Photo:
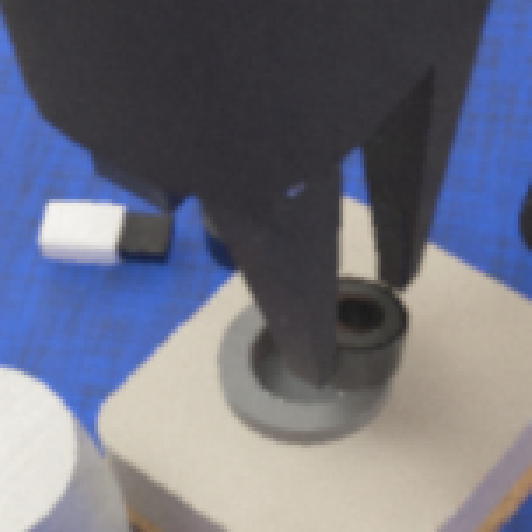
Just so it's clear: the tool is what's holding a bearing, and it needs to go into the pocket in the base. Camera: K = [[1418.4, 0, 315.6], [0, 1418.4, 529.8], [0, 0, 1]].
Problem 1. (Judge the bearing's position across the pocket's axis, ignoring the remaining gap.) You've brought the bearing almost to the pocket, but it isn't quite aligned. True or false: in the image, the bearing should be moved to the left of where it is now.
True

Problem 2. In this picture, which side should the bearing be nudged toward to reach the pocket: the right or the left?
It should be nudged toward the left.

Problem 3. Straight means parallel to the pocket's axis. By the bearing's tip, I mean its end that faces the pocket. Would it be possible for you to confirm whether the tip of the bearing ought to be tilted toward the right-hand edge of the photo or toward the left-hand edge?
It ought to be tilted toward the right-hand edge.

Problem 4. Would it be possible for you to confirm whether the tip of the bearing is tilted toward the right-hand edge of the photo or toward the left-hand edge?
It is tilted toward the left-hand edge.

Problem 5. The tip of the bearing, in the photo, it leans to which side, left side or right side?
left

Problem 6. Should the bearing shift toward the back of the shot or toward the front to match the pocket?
Toward the back

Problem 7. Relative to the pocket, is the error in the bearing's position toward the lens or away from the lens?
Toward the lens

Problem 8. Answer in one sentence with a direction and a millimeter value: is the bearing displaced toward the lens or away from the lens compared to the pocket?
It is displaced 1.7 mm toward the lens.

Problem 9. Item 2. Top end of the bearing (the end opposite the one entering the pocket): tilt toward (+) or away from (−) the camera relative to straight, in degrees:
-9°

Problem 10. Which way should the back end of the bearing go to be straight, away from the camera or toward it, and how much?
Toward the camera, 9 degrees.
